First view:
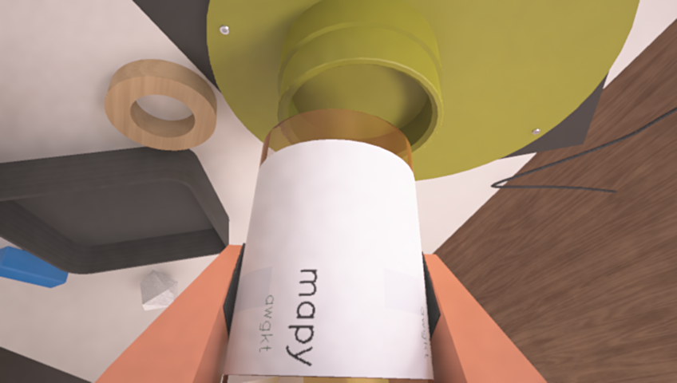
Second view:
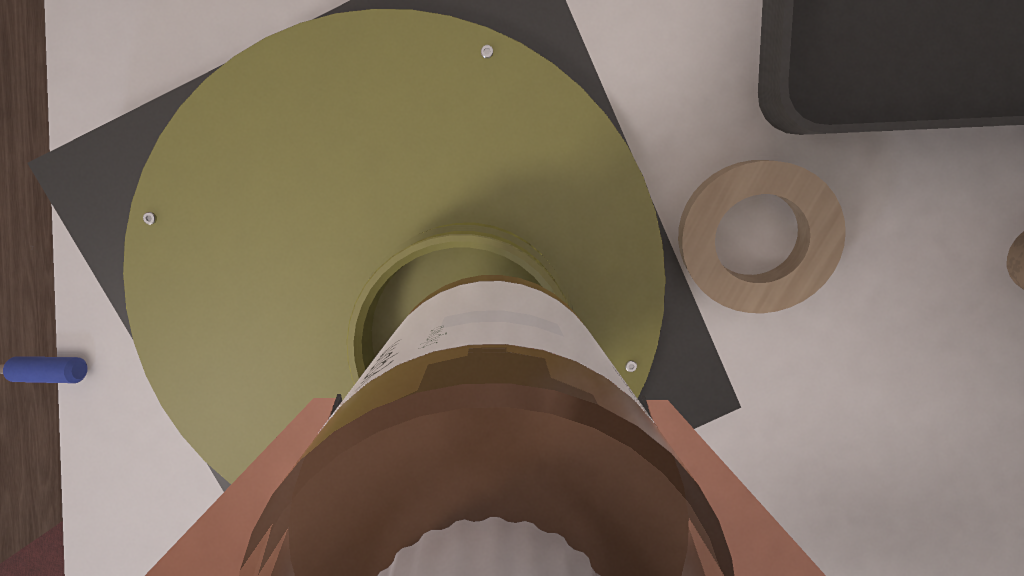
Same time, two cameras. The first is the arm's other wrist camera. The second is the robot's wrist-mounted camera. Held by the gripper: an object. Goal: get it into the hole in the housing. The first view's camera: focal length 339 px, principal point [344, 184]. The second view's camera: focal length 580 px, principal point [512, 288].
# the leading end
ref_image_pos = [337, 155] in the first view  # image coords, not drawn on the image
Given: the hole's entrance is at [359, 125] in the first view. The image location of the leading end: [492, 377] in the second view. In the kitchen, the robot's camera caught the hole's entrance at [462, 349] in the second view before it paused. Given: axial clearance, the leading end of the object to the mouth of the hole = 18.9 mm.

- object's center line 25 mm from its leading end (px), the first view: [335, 211]
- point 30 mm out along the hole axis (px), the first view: [360, 184]
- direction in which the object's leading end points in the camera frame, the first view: [0.02, -0.87, 0.50]
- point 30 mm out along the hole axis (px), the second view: [455, 379]
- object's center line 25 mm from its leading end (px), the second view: [492, 409]
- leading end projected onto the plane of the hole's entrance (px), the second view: [493, 359]
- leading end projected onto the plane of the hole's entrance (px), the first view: [338, 118]

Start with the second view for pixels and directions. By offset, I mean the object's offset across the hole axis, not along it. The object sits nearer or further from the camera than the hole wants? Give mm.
Further, 1.9 mm.

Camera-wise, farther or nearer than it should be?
Farther

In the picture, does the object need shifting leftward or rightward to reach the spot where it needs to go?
It needs shifting leftward.

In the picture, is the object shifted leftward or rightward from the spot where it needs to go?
It's shifted rightward.
